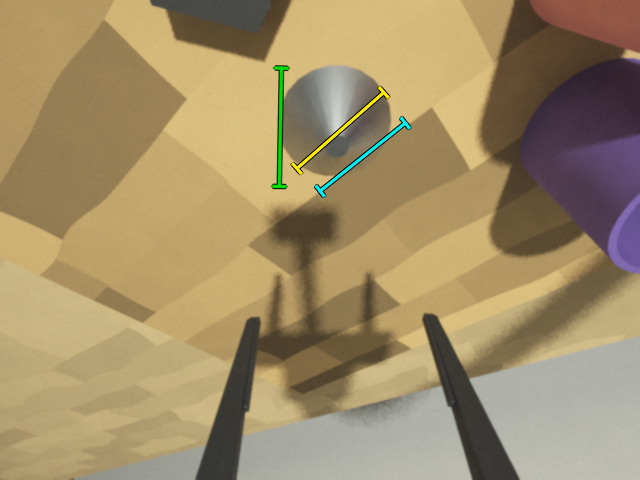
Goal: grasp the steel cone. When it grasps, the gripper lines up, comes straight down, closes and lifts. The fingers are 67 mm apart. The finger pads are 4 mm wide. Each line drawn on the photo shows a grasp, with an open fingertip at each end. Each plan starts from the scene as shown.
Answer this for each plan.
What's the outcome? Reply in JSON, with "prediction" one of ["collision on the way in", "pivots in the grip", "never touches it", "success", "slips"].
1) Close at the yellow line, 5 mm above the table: {"prediction": "slips"}
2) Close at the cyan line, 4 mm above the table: {"prediction": "slips"}
